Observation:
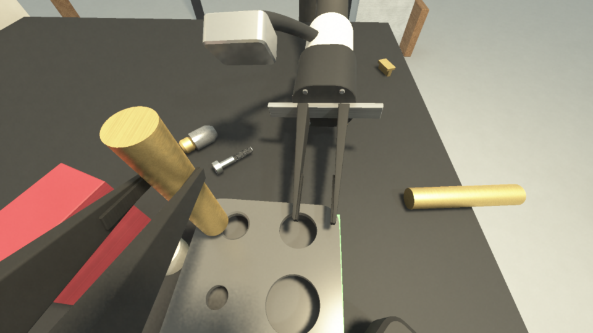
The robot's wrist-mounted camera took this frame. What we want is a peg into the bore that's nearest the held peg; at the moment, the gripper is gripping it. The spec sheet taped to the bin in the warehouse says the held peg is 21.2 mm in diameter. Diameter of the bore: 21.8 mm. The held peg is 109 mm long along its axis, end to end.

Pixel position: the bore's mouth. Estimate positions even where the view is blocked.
(234, 225)
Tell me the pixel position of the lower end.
(214, 222)
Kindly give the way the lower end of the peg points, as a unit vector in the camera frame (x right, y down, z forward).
[0.00, 0.54, 0.84]
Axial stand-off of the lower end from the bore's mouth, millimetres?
9.8 mm
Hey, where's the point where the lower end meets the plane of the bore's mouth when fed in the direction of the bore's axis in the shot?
(217, 227)
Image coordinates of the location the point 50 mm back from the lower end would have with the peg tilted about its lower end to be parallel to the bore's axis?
(191, 189)
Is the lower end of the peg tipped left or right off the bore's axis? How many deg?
0°
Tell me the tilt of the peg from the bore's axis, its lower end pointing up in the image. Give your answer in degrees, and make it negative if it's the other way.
4
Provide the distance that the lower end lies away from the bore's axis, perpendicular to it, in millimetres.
13.4 mm
